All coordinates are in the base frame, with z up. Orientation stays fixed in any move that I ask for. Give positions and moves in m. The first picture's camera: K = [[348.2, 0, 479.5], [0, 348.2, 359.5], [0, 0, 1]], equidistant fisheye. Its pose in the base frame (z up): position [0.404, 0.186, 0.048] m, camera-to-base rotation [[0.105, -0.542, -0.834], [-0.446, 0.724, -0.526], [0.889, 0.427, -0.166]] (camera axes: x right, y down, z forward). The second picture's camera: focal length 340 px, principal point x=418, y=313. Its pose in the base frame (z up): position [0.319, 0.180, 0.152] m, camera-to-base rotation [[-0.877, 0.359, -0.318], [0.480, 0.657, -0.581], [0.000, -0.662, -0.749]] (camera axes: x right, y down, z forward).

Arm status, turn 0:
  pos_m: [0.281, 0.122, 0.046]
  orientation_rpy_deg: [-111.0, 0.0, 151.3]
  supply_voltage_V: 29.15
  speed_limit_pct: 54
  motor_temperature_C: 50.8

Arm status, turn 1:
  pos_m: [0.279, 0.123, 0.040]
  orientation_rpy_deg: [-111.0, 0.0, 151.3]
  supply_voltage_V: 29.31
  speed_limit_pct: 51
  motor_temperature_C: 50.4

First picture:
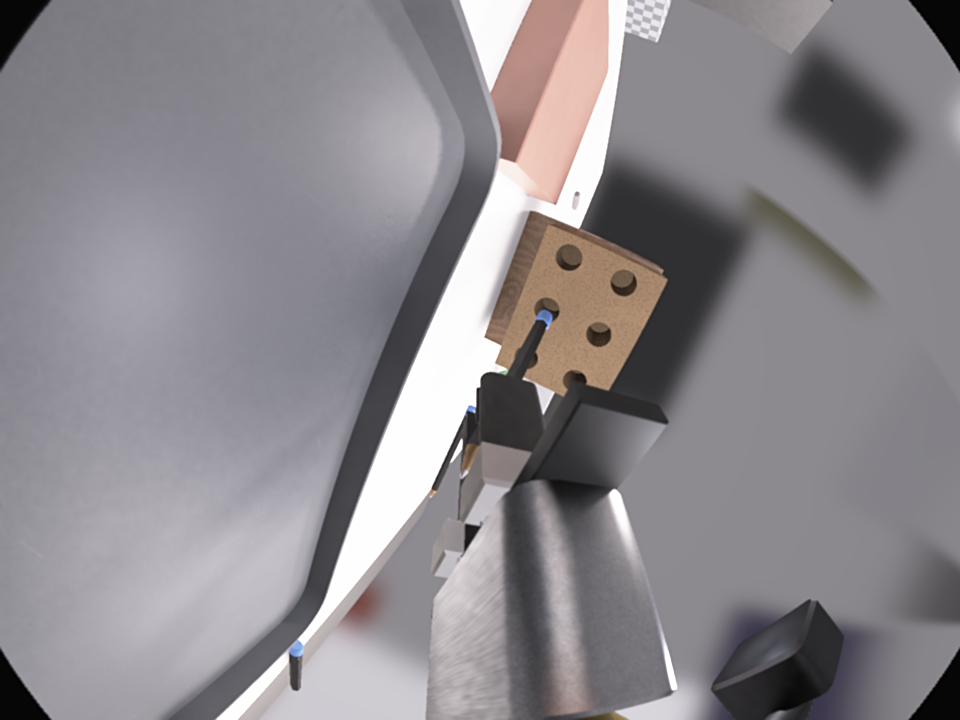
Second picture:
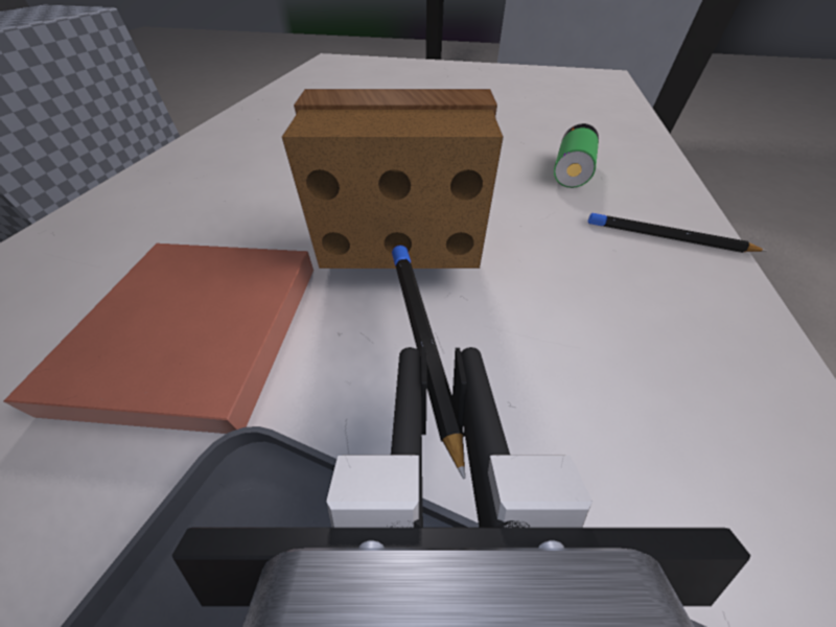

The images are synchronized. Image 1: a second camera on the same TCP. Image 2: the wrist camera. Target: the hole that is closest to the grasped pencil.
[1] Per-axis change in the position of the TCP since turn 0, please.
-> [-0.002, 0.001, -0.006]
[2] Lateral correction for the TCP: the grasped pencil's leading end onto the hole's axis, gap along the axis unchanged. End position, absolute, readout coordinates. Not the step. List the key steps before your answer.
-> Now at [0.279, 0.123, 0.040]
Move by [0.001, -0.001, -0.001]
x: 0.279 + 0.001 = 0.280
y: 0.123 - 0.001 = 0.122
z: 0.040 - 0.001 = 0.039
Answer: [0.280, 0.122, 0.039]
